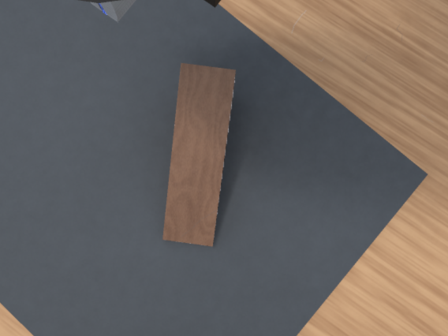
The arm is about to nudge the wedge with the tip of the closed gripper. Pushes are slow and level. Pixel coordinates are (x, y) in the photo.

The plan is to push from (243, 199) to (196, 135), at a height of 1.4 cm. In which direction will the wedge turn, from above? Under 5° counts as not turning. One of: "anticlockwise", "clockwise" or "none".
clockwise
